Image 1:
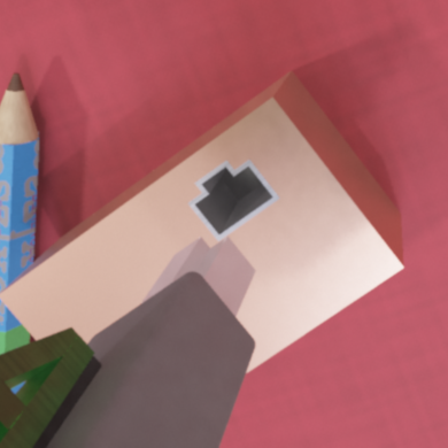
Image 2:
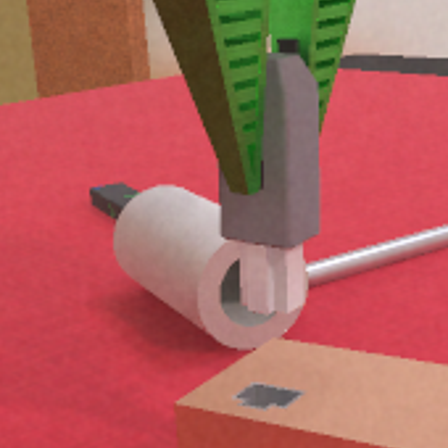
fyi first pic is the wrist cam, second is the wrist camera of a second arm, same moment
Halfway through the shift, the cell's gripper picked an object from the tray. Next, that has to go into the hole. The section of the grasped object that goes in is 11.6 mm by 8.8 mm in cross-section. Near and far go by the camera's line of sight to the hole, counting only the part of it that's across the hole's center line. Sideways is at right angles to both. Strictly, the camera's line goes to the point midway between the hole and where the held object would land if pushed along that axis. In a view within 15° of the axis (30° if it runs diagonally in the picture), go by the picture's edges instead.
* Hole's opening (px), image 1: (233, 200)
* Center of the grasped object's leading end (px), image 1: (211, 273)
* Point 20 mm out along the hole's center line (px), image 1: (201, 257)
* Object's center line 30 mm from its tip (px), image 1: (119, 438)
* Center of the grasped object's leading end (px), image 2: (272, 304)
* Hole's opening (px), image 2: (268, 395)
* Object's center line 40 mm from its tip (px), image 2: (267, 117)
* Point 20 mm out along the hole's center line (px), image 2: (261, 305)
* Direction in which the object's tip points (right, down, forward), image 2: [0.01, 0.98, 0.21]
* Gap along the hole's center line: 19 mm
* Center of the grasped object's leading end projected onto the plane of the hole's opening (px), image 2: (279, 389)
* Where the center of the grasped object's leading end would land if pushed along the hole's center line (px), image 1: (241, 216)
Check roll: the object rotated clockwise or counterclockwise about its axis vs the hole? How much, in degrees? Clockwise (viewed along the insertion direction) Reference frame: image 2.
0.0 degrees
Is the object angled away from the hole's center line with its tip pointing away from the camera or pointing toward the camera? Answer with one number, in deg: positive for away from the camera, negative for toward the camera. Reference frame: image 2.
1.4
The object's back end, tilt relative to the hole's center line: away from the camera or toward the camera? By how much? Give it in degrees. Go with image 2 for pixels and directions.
Toward, 1.4 degrees
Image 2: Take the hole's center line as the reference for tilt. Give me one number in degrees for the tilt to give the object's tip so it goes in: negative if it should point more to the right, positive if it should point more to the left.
-2.8°
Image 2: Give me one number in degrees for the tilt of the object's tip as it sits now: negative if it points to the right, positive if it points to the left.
+2.8°
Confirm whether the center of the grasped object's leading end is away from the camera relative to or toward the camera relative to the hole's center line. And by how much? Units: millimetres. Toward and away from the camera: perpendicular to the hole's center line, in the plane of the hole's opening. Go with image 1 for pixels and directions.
Away, 2 mm
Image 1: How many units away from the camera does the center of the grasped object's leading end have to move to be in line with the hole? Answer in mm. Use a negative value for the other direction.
-2
